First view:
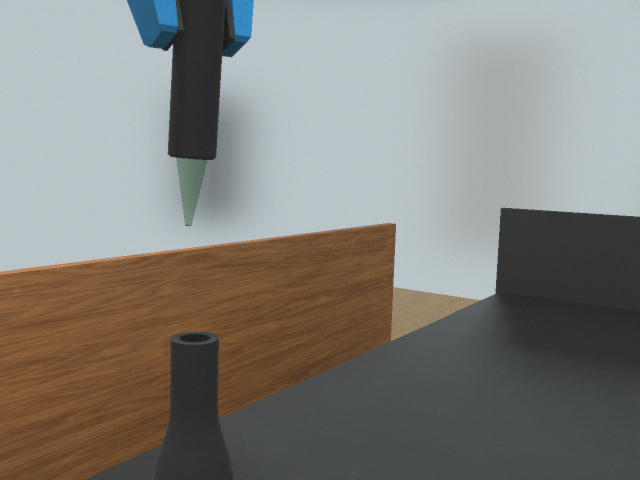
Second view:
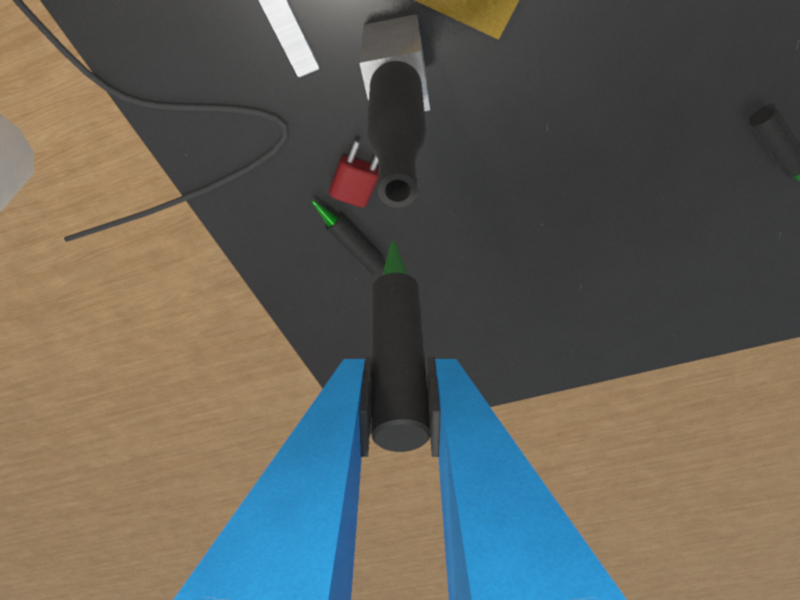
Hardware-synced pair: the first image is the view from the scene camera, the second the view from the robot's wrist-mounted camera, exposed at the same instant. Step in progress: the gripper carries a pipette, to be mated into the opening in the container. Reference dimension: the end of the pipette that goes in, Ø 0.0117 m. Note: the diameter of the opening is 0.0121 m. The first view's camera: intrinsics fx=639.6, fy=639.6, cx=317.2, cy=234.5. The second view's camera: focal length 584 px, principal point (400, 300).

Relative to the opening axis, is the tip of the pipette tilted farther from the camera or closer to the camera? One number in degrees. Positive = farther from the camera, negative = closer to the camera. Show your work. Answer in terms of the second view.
Tip at (393, 243)
50 mm back along its center line: (397, 336)
If it were straight, that would be at (394, 331)
The difference has a component of 5.9 px farther from the camera
At about 2.0 px/mm, that's 5.9 / 2.0 = 3.0 mm
Its tail end leans asin(3.0 / 50) = 3° that way, so its tip points closer to the camera
Final answer: -3
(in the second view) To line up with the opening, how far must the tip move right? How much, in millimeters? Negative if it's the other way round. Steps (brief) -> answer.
Tip at (393, 243), opening at (397, 190)
Gap along the axis ≈ 43.9 mm
Pushed straight in, it lands at (393, 186)
Its miss has a component of 4.4 px left
Scale that way ≈ 2.15 px/mm
Offset = 4.4 / 2.15 = 2.0 mm
Final answer: 2.0
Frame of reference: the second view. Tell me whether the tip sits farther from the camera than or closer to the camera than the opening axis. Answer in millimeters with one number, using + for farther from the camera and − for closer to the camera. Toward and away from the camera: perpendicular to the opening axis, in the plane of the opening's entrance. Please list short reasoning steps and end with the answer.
The second view: tip at (393, 243), opening at (397, 190)
The first view: tip at (188, 225), opening at (194, 337)
Let g be the gap along the axis, d the offset away from the second view's camera, and s the offset to the right in the second view
s ≈ -2.1 mm
In the second view it looks 21.1 mm out along the axis: 0.53 g + 0.85 d + 0.01 s = 21.1
In the first view it looks 42.6 mm out along the axis: 0.96 g - 0.24 d + 0.11 s = 42.6
Solving: g = 44.0 mm, d = -2.6 mm
Final answer: -2.6
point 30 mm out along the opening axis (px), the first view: (195, 261)
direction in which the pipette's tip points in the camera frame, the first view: [-0.08, 0.99, 0.15]
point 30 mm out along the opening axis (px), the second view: (398, 228)
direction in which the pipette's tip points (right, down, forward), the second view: [-0.03, -0.72, 0.69]
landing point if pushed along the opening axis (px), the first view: (187, 337)
